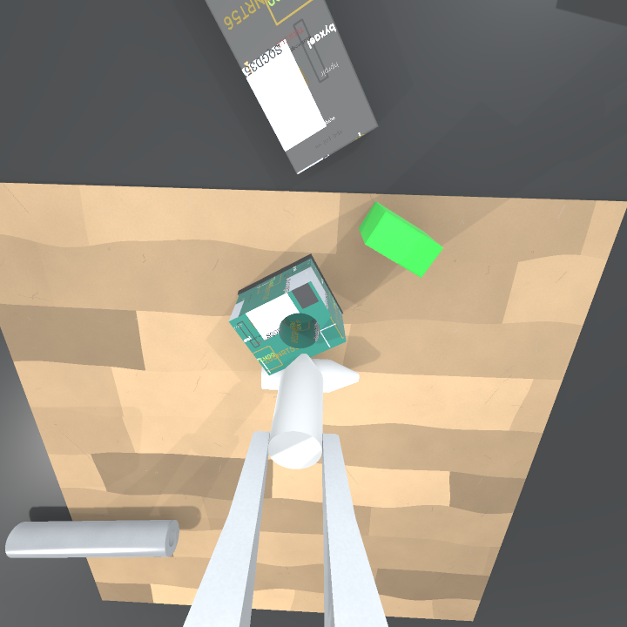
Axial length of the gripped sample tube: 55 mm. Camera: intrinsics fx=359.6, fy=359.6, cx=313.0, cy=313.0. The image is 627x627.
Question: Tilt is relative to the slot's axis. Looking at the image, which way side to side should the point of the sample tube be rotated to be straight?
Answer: Left
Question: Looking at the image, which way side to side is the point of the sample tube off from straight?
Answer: Right
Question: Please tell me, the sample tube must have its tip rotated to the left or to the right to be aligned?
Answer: To the left.
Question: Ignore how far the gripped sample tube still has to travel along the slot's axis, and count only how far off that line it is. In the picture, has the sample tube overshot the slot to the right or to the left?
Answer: It has overshot to the right.
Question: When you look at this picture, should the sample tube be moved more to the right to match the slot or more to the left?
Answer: left
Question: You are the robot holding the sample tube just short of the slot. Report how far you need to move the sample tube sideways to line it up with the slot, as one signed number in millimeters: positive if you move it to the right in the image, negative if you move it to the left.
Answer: -2.8 mm
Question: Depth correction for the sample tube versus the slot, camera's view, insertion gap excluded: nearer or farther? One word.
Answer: nearer
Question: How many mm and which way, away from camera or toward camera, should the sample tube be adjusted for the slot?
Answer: 10.6 mm toward the camera.
